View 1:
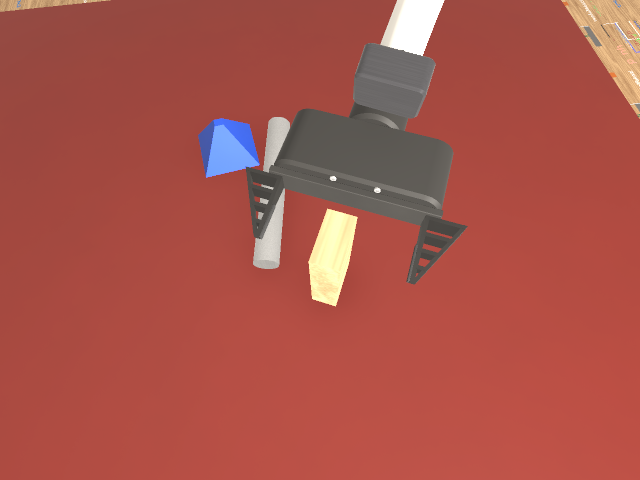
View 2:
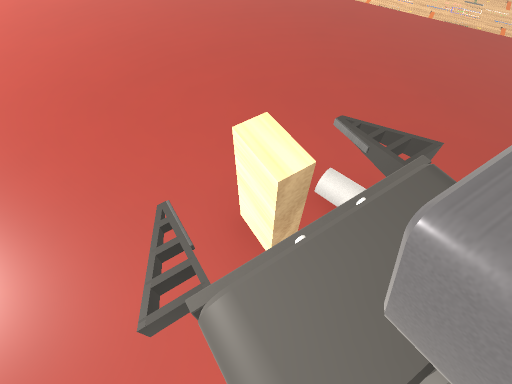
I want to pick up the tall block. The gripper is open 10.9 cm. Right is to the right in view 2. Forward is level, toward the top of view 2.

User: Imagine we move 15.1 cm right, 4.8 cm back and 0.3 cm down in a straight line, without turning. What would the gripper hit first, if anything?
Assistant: Nothing
